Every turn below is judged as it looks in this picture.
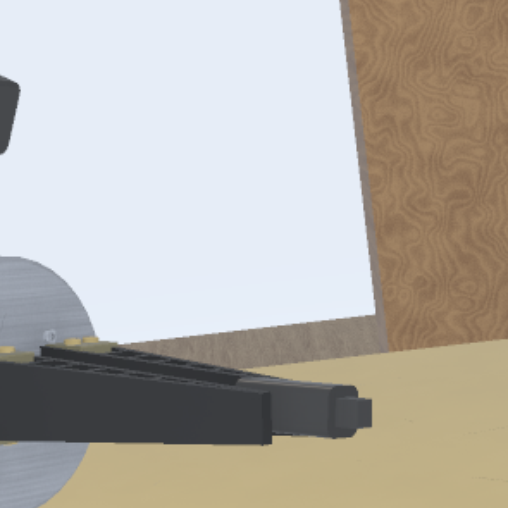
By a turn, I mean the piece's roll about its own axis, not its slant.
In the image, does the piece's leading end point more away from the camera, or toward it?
Toward
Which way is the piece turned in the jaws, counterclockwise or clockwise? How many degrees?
Clockwise, 5°
